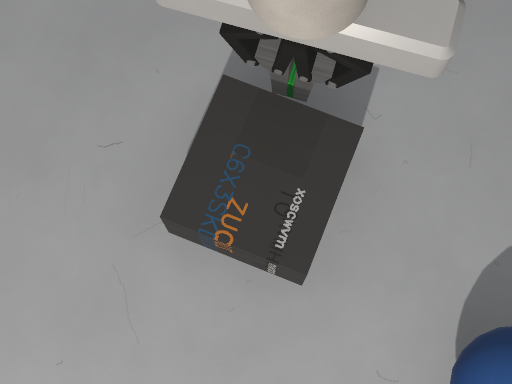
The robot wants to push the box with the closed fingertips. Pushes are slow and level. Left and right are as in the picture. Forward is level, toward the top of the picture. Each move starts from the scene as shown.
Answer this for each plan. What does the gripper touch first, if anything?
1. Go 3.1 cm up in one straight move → Nothing
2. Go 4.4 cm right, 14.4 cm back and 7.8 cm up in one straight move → The box
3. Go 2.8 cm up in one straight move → Nothing
